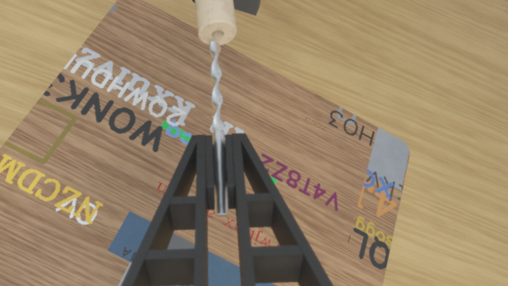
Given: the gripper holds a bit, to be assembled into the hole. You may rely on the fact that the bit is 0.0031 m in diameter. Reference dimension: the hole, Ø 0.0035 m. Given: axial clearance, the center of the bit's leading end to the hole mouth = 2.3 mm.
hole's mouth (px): [217, 34]

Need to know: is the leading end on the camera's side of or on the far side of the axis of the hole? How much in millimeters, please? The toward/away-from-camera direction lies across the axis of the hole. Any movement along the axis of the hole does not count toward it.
far side, 0.6 mm

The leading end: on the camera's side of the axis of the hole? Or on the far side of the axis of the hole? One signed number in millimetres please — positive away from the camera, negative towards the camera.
0.6
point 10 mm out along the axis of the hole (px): [221, 65]
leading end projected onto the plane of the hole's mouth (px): [214, 36]
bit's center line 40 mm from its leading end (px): [220, 183]
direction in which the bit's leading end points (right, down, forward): [-0.03, -0.95, 0.30]
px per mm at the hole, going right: 3.6
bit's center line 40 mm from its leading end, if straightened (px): [229, 181]
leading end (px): [214, 43]

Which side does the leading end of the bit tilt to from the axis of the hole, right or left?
right

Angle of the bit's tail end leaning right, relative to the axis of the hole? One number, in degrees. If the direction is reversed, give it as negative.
-3
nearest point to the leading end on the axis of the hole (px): [218, 41]
